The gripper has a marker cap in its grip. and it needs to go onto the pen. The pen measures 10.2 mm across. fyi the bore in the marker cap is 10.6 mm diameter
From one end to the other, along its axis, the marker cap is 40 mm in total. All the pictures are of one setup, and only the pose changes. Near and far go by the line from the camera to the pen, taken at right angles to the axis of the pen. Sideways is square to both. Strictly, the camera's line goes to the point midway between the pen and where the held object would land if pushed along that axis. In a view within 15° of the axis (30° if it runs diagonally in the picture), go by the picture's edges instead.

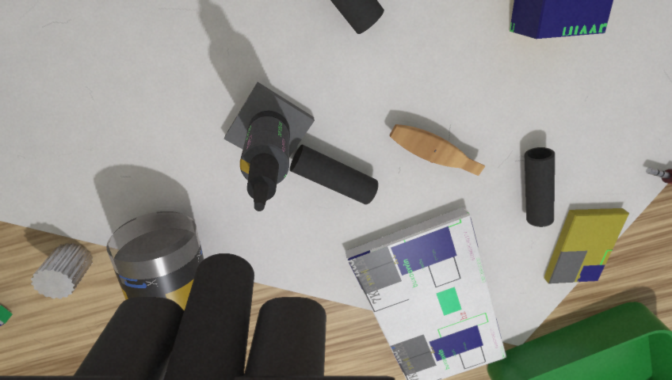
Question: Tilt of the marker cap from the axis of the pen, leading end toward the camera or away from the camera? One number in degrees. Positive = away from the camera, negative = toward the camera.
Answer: 0
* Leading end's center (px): (225, 274)
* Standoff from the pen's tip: 26.8 mm

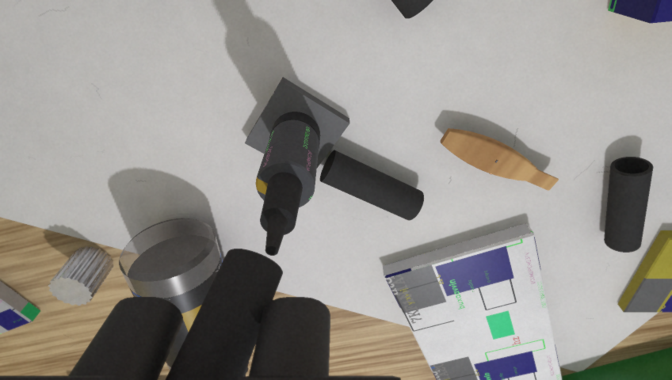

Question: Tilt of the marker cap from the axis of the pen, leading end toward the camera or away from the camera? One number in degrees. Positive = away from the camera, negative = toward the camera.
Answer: -26
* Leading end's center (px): (255, 262)
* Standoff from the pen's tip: 3.9 mm

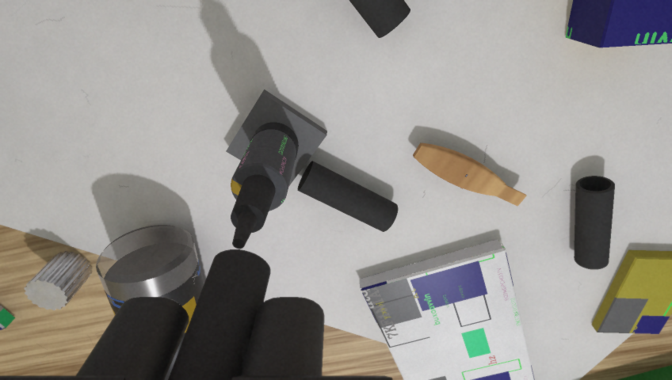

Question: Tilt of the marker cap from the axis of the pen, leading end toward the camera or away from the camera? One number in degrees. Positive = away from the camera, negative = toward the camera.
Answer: -15
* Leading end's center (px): (242, 266)
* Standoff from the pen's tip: 6.9 mm

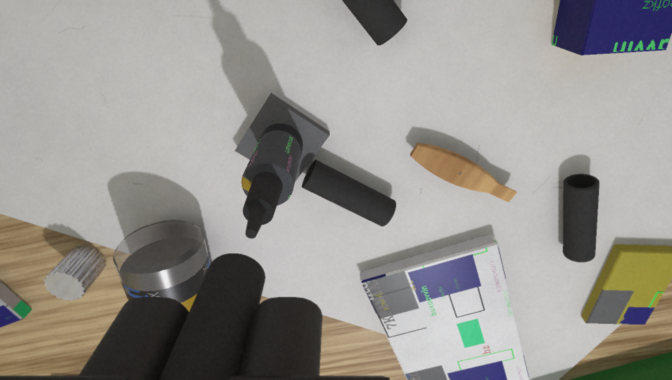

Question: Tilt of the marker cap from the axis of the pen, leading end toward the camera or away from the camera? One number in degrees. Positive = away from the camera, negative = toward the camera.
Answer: 0
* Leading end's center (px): (237, 274)
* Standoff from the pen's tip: 16.1 mm

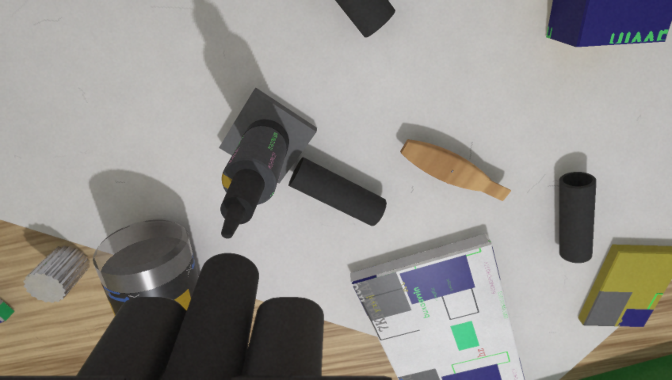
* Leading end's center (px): (230, 274)
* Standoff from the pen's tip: 11.6 mm

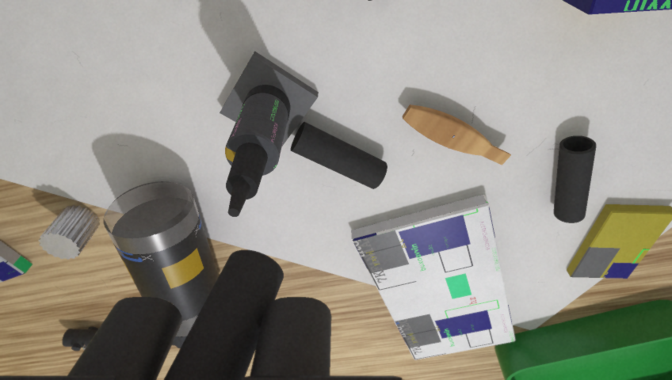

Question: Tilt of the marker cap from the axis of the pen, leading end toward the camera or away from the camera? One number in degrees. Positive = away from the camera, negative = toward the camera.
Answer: -9
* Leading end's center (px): (256, 267)
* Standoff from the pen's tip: 18.5 mm

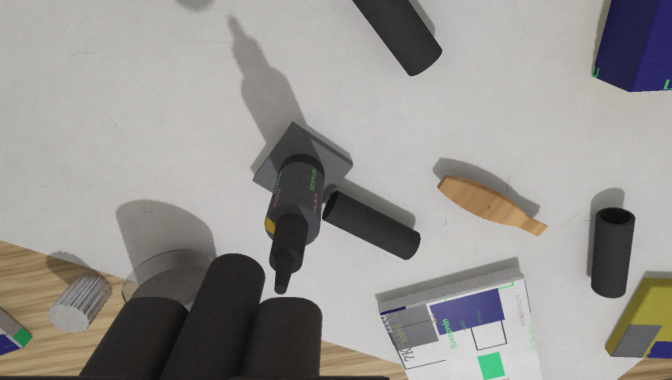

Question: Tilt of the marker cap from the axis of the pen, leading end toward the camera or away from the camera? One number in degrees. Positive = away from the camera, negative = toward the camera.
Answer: 0
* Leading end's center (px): (237, 274)
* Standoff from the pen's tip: 2.2 mm

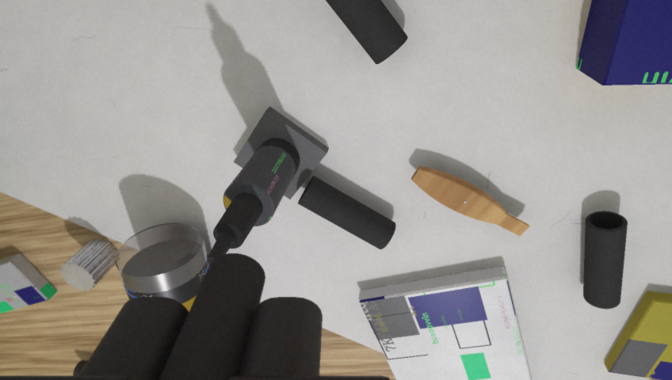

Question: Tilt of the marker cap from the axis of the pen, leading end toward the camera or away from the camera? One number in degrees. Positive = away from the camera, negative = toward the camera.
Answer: 5
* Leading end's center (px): (237, 274)
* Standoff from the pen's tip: 9.3 mm
